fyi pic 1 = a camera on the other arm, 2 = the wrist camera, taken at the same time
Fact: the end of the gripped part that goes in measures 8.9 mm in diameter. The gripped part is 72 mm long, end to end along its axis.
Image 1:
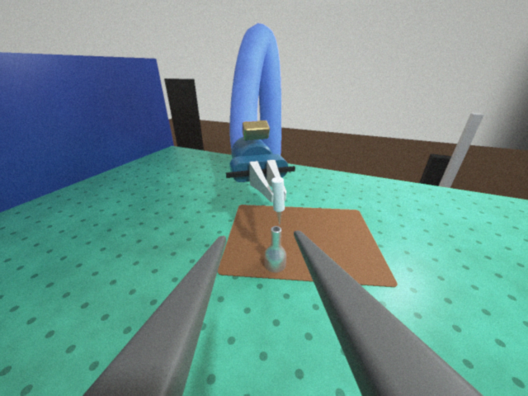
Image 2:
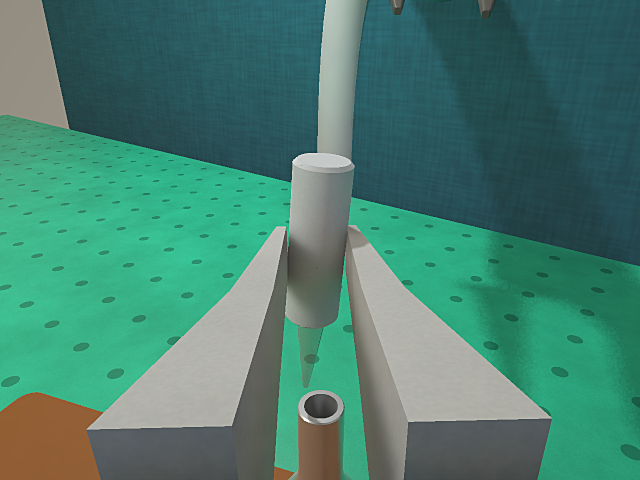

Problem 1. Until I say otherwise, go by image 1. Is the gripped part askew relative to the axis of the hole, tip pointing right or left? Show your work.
Tip at [279, 224]
50 mm back along its center line: [278, 194]
If it were straight, that would be at [281, 194]
The difference has a component of 2.9 px left
At about 0.75 px/mm, that's 2.9 / 0.75 = 3.9 mm
Its back end leans asin(3.9 / 50) = 4° that way, so its tip points right
Answer: right
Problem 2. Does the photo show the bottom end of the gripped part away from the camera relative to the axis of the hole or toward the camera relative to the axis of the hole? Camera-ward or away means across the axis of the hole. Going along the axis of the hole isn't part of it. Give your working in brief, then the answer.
Image 1: tip at [279, 224], hole at [276, 229]
Image 2: tip at [305, 385], hole at [321, 405]
Let g be the gap along the axis, d the offset away from image 1's camera, and s the offset to the right in image 1
s ≈ 4.7 mm
In image 1 it looks 6.7 mm out along the axis: 0.78 g + 0.62 d - 0.01 s = 6.7
In image 2 it looks 5.8 mm out along the axis: 0.72 g - 0.65 d + 0.23 s = 5.8
Solving: g = 7.7 mm, d = 1.2 mm
Answer: away
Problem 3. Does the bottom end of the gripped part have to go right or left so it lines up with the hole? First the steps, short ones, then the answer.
Tip at [279, 224], hole at [276, 229]
Gap along the axis ≈ 7.7 mm
Pushed straight in, it lands at [279, 228]
Its miss has a component of 3.2 px right
Scale that way ≈ 0.69 px/mm
Offset = 3.2 / 0.69 = 4.6 mm
Answer: left
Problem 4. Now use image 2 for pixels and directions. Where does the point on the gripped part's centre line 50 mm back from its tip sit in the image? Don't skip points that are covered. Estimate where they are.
[317, 241]
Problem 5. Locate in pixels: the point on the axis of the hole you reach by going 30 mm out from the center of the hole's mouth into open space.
[321, 326]
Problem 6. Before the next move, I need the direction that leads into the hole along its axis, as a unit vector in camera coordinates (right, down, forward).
[0.00, 0.92, 0.40]
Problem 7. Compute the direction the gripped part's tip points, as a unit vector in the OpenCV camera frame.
[-0.08, 0.90, 0.42]
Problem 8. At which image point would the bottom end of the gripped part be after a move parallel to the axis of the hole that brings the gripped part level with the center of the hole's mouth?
[305, 404]
